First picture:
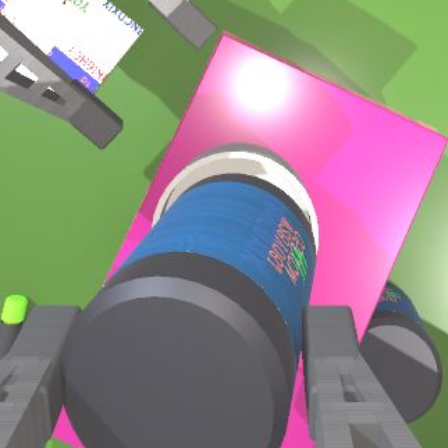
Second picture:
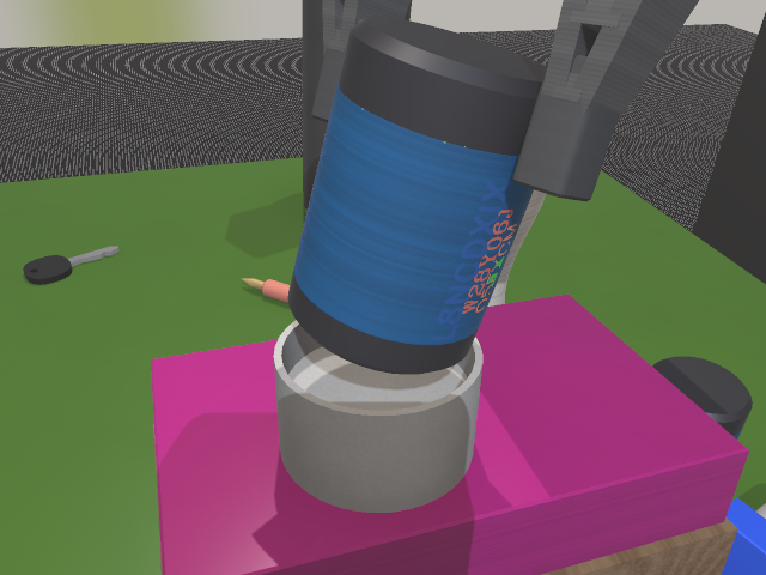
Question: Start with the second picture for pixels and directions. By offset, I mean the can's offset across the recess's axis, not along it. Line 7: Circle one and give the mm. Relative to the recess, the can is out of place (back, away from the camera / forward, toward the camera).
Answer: Back, away from the camera, 1.5 mm

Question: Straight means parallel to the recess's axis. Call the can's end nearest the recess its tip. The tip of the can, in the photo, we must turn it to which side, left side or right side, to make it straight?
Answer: right

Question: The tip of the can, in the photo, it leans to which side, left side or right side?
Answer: left
